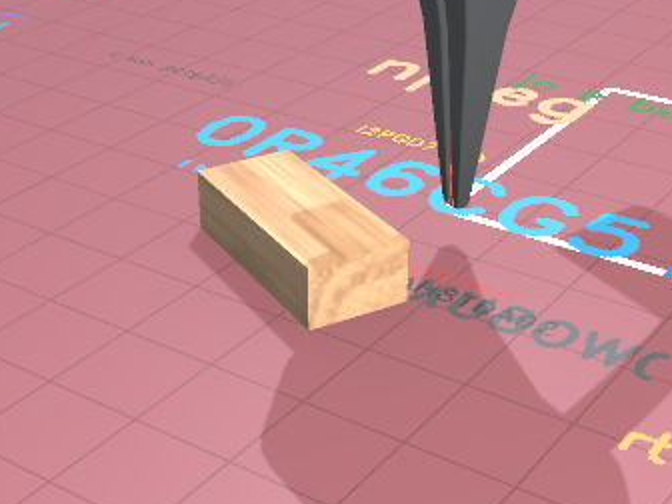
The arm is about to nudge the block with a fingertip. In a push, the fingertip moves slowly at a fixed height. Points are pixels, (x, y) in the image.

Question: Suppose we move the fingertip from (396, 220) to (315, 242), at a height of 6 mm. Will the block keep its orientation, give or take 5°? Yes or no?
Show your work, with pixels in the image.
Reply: In the image, it goes mostly left.
The center of mass is at (297, 233). Projected to the push's height, it's at (297, 246).
The push's line passes through the center of mass.
Pushing left, through the center of mass, slides it with almost no turn.
Answer: Yes
